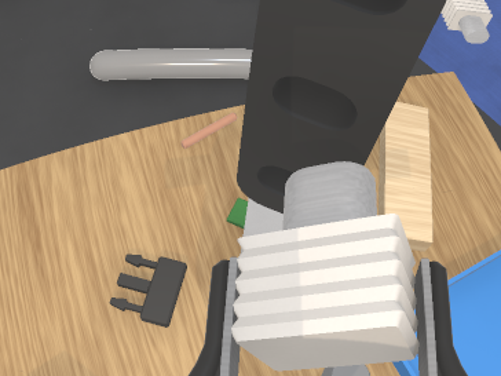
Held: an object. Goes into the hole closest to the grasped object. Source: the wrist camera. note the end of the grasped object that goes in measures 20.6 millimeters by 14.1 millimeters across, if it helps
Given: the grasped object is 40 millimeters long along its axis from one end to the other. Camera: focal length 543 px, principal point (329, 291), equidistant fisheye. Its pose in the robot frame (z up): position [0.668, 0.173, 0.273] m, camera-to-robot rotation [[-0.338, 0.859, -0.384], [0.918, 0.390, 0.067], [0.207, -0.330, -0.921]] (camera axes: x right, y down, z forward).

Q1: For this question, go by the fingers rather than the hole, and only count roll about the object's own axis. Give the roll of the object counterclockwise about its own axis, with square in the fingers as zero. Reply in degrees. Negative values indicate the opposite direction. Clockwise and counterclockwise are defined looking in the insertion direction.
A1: 17

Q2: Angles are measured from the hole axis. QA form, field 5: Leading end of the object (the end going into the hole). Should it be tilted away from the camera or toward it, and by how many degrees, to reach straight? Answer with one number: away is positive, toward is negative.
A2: -5°

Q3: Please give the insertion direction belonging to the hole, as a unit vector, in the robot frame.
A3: [-1.00, -0.03, 0.00]

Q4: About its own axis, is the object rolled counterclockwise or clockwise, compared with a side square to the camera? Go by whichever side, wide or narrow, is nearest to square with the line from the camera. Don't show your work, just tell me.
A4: Counterclockwise

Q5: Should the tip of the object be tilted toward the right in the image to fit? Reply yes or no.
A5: yes

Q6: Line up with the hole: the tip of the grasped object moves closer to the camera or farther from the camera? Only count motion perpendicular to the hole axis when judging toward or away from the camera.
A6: Closer

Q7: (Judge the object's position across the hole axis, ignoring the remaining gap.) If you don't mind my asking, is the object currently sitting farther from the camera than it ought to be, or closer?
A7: farther

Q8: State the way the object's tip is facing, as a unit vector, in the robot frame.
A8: [-0.94, -0.32, -0.08]

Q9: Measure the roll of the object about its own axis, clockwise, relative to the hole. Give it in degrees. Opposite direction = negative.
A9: -30

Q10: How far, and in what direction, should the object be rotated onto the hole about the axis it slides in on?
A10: 30 degrees clockwise

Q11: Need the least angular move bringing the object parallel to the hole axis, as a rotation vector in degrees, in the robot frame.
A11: [0, 5, -17]

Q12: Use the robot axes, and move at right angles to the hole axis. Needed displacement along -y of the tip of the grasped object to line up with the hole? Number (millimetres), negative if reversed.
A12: 10.2
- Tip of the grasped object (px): (330, 182)
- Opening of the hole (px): (314, 104)
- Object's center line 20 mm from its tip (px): (329, 260)
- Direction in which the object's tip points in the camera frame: [0.01, -0.91, 0.41]
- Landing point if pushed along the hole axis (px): (349, 132)
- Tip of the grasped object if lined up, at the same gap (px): (291, 153)
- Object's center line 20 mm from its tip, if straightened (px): (300, 257)
